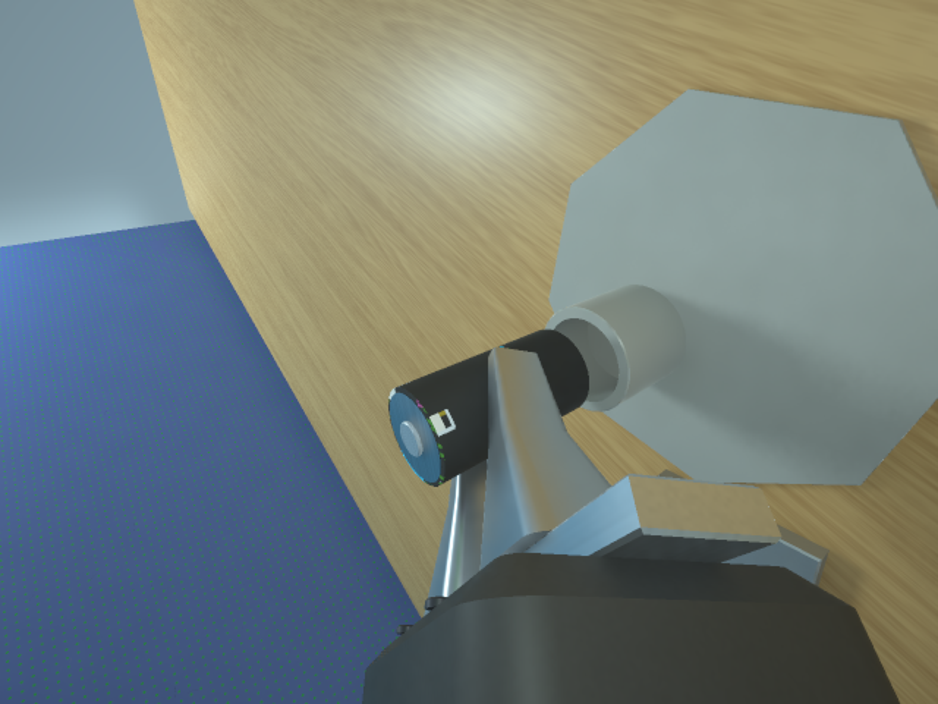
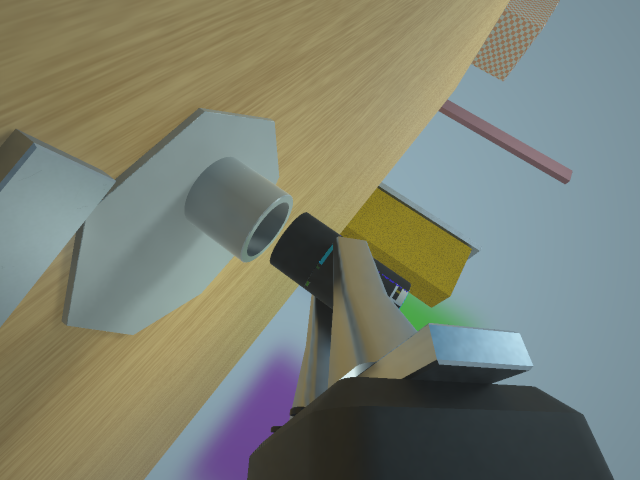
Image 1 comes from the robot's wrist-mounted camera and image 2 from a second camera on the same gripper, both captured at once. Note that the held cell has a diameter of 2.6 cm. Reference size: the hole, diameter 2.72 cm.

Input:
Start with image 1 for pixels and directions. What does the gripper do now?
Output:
Move the held cell 1 mm toward the bottom of the picture and 2 mm to the near side. Then push it straight in.
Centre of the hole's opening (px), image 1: (581, 360)
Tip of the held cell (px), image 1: (555, 370)
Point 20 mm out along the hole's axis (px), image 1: (534, 383)
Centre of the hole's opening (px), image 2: (268, 229)
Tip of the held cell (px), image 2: (289, 238)
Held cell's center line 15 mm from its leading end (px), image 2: (318, 258)
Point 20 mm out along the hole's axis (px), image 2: (307, 257)
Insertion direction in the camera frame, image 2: [-0.81, -0.57, 0.15]
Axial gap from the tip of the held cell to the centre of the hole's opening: 9 mm
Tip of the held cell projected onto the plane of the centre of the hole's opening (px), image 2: (271, 225)
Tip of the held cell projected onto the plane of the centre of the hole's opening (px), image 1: (576, 360)
